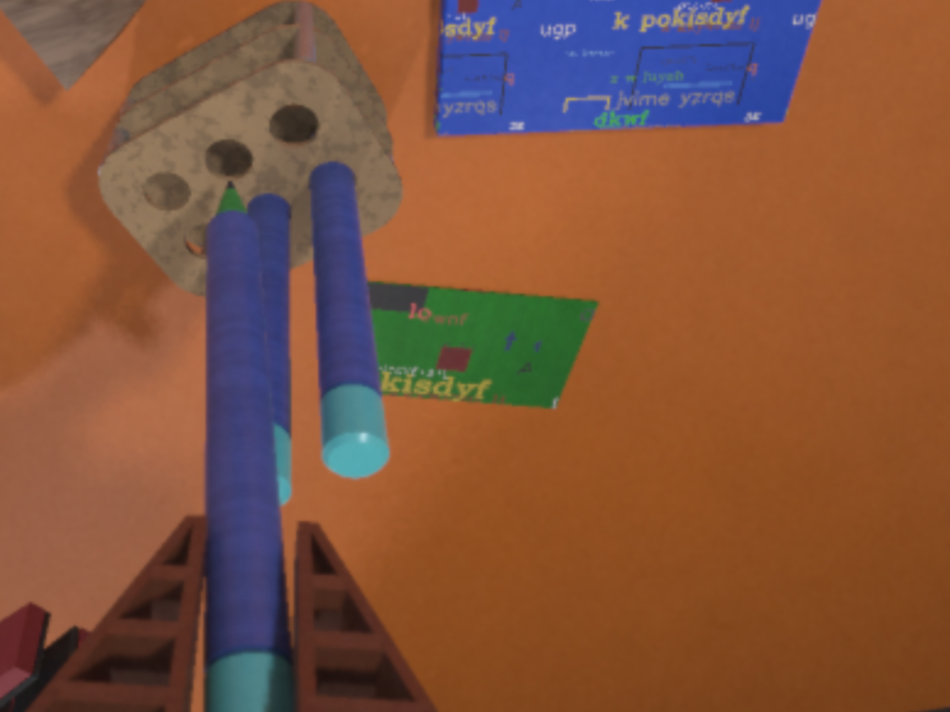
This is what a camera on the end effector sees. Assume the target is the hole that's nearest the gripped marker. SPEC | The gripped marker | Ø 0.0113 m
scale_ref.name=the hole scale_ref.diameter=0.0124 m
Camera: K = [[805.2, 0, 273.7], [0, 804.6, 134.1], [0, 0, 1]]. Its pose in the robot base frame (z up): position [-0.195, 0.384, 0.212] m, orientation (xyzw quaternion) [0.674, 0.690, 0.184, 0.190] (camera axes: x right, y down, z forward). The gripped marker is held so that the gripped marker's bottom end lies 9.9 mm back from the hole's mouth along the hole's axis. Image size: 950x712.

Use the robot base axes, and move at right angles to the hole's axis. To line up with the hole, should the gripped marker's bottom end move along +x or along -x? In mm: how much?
0.1 mm -x
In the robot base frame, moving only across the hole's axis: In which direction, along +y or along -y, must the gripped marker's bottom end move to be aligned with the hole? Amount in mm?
1.0 mm -y
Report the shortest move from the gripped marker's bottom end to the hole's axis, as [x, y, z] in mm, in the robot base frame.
[-0.1, -1.0, 0.0]
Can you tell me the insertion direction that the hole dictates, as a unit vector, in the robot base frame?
[0.00, 0.00, -1.00]
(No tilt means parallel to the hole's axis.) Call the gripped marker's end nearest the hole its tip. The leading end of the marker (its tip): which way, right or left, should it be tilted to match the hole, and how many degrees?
Right, 5°
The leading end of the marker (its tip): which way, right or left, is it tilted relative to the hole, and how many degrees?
Left, 5°
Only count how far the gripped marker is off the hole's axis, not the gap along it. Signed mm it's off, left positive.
-1.0 mm
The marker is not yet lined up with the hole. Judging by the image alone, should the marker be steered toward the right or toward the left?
Toward the left
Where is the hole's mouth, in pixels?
[228, 160]
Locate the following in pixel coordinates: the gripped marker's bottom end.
[230, 182]
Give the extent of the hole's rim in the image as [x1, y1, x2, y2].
[204, 139, 253, 180]
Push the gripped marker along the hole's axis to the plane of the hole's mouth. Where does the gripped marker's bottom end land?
[232, 160]
